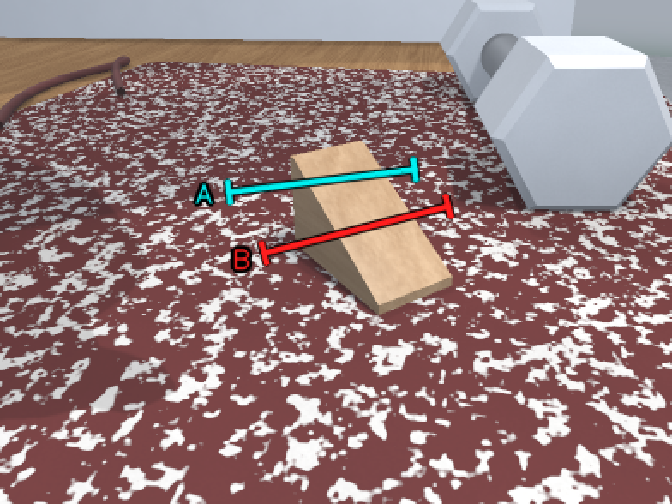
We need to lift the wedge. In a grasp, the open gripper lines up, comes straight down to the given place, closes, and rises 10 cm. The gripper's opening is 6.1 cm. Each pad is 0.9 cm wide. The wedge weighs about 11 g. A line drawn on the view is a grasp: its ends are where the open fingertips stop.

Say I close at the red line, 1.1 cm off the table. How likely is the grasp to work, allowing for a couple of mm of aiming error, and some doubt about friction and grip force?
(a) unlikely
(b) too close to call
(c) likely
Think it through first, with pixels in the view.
Open fingertips: (264, 253) and (448, 206)
Way in: clear.
The fingers overlap it by 1.1 cm from their tips.
Width at the pads: 2.4 cm
Once gripped, the pads press on it about 5° from head-on.
Weight: about 11 g
Center of mass: (356, 224), 0.4 cm horizontally from the middle of where it's gripped
The pads can hold that.
Answer: c
